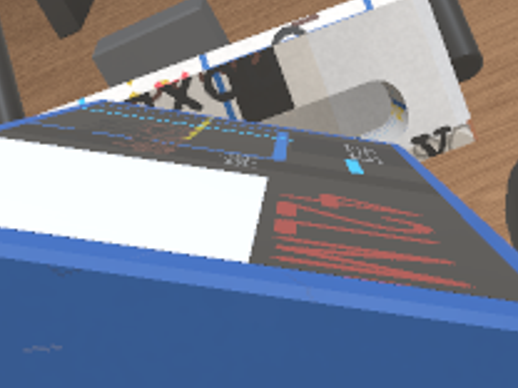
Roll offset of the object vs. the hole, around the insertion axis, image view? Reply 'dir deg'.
cw 29

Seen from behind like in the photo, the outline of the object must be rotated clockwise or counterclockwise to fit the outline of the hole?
counterclockwise

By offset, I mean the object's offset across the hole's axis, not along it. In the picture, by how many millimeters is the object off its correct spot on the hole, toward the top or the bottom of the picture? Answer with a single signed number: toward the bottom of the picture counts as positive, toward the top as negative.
-2.4 mm

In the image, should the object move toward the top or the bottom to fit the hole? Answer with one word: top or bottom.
bottom

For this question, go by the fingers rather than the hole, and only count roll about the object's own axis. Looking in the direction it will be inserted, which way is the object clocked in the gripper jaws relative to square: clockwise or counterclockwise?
Clockwise

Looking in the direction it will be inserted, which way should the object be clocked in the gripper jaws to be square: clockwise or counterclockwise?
Counterclockwise

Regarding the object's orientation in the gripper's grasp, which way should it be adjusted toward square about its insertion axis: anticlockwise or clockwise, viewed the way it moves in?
Anticlockwise
